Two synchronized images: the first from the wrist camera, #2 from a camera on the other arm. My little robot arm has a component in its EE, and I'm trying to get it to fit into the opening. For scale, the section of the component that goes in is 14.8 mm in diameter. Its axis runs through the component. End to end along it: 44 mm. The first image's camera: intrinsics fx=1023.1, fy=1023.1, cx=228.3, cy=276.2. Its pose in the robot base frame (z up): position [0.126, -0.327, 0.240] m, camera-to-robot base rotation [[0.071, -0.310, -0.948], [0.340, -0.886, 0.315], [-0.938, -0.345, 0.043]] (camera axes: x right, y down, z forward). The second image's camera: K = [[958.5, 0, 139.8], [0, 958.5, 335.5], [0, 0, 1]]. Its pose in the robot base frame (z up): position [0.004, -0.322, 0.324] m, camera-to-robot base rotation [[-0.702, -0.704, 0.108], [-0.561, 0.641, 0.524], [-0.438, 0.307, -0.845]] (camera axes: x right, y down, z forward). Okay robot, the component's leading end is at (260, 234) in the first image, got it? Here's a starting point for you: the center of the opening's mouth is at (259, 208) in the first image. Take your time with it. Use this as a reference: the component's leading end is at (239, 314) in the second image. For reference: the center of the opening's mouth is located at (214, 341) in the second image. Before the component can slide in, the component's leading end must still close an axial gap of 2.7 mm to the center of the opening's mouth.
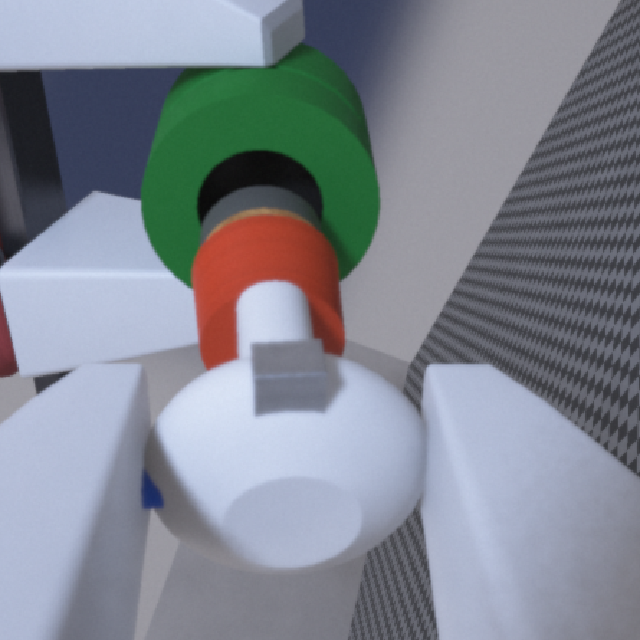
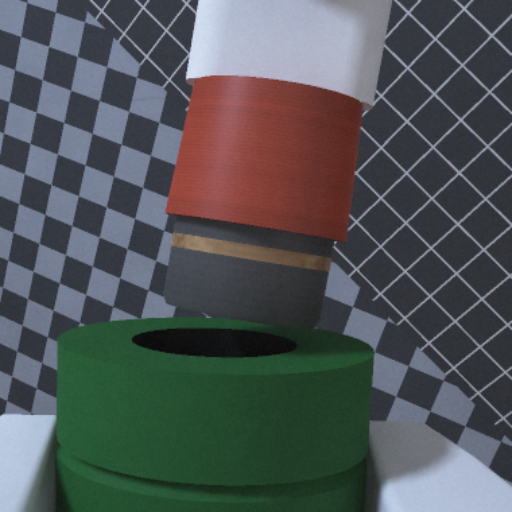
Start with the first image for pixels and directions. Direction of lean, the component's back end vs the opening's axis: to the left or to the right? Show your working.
Tip at (260, 234)
30 mm back along its center line: (279, 408)
If it were straight, that would be at (255, 379)
The difference has a component of 26.0 px to the right
At about 10.2 px/mm, that's 26.0 / 10.2 = 2.5 mm
Its back end leans asin(2.5 / 30) = 5° that way, so its tip points to the left
Final answer: Right
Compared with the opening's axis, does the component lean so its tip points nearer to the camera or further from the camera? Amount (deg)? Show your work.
If it were straight, the component would be seen about 28° from end-on
It's seen about 35° from end-on
Its back end leans 35 - 28 = 7° further from the camera, so its tip points nearer to the camera
Final answer: 7° nearer
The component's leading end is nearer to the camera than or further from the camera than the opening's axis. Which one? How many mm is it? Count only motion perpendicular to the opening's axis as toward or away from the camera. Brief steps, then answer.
The first image: tip at (260, 234), opening at (259, 208)
The second image: tip at (239, 314), opening at (214, 341)
Let g be the gap along the axis, d the offset away from the first image's camera, and s the offset to the right in the first image
s ≈ 0.2 mm
In the first image it looks 3.2 mm out along the axis: 0.45 g + 0.89 d = 3.2
In the second image it looks 2.6 mm out along the axis: 0.98 g - 0.02 d + 0.17 s = 2.6
Solving: g = 2.7 mm, d = 2.2 mm
Final answer: 2.2 mm further
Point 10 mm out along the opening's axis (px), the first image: (258, 246)
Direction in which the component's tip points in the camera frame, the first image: [-0.04, -0.61, 0.79]
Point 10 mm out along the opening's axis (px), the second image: (218, 235)
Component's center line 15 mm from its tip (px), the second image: (267, 154)
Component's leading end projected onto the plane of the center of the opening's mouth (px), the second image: (238, 342)
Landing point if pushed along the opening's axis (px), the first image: (260, 224)
